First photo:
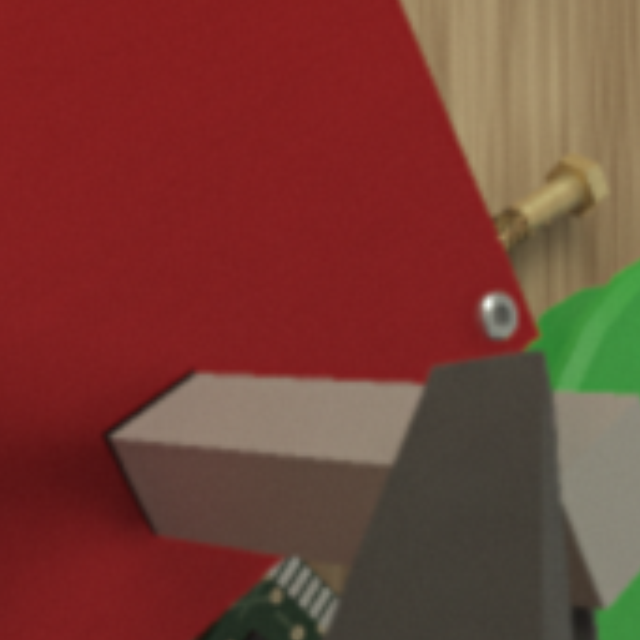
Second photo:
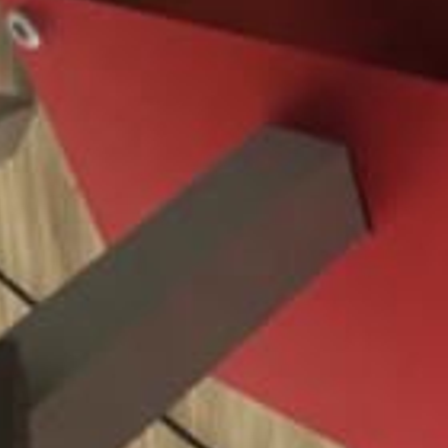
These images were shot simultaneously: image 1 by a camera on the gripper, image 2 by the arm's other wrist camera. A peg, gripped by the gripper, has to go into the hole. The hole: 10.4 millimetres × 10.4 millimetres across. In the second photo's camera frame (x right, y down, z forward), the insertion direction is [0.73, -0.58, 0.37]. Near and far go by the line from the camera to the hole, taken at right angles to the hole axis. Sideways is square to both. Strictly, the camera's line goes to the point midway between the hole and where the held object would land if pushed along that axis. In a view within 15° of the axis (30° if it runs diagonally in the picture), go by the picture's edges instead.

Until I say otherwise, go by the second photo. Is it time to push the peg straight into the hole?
Yes. It's lined up and straight, so slide it straight in.
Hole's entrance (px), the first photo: (173, 451)
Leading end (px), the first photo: (177, 453)
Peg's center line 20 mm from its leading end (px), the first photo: (327, 469)
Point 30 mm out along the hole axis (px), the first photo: (404, 461)
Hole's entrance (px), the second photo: (318, 177)
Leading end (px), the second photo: (315, 177)
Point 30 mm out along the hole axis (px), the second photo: (90, 384)
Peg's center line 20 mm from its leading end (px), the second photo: (165, 304)
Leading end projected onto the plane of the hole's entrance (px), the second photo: (317, 175)
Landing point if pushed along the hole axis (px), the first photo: (175, 453)
